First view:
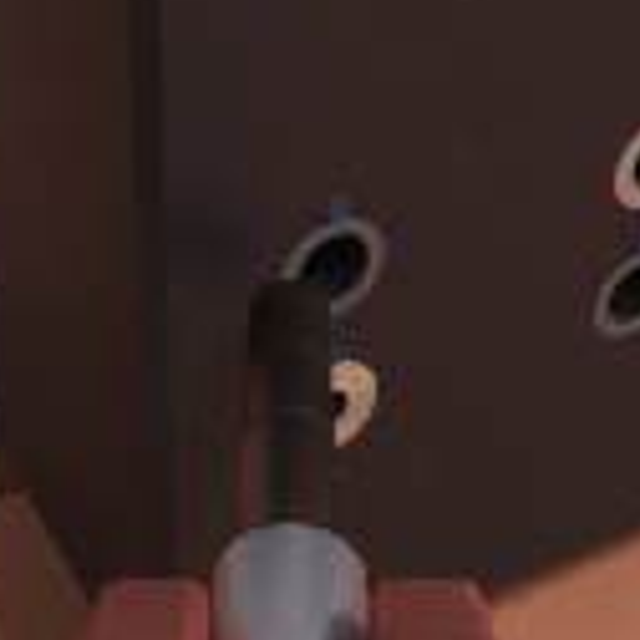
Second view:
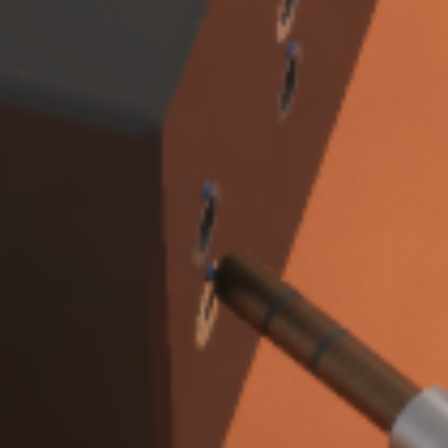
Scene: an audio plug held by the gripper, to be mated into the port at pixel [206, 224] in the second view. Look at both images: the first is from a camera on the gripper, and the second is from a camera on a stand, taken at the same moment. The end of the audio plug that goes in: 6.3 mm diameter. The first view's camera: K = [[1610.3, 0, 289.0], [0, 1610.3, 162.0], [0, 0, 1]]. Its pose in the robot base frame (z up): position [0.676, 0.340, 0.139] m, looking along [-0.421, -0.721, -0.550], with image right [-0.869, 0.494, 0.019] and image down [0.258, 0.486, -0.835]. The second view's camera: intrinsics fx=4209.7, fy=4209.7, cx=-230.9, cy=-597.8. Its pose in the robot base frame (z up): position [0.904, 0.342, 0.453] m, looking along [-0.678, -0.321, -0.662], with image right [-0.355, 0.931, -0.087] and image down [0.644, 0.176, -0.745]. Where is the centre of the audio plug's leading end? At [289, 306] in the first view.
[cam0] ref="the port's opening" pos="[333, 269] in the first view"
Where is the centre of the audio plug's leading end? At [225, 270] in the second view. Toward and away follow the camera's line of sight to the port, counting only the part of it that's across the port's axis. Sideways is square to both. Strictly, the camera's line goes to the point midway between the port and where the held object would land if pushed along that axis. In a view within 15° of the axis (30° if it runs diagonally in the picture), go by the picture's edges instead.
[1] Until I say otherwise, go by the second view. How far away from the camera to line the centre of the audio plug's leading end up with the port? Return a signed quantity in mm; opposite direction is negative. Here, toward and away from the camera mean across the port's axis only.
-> 5.0
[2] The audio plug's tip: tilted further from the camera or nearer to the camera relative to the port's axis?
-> further
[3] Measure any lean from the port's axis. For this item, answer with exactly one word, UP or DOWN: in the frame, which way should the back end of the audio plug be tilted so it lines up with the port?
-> UP
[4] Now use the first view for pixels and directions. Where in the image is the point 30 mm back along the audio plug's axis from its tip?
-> [289, 582]
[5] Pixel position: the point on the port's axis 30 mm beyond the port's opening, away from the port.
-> [557, 503]
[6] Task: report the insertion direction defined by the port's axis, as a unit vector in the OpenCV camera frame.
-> [-0.49, -0.49, 0.72]
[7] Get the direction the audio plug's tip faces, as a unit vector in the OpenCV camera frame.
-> [0.00, -0.49, 0.87]
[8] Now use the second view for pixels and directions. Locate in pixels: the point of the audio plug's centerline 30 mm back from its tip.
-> [418, 423]
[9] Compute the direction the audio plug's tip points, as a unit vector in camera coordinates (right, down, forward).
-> [-0.63, -0.42, 0.66]
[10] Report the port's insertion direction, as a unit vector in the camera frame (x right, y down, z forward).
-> [-0.93, -0.18, 0.32]
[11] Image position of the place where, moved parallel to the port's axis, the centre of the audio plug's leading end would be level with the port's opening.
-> [190, 261]
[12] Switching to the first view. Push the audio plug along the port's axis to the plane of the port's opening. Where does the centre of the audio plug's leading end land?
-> [263, 277]
